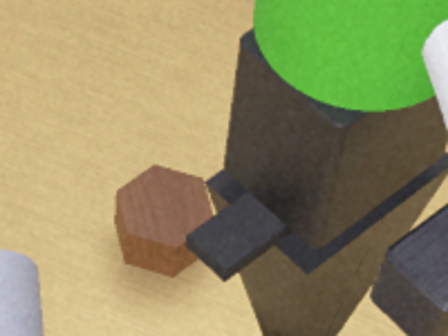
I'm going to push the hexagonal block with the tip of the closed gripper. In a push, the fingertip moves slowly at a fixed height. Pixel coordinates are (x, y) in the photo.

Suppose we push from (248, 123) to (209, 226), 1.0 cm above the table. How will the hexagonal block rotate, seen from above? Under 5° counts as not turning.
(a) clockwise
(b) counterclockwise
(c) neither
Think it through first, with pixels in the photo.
In the photo, it goes mostly down.
The center of mass is at (163, 220).
The push's line passes right of the center of mass.
Pushing down, right of the center of mass, turns it clockwise.
Answer: a
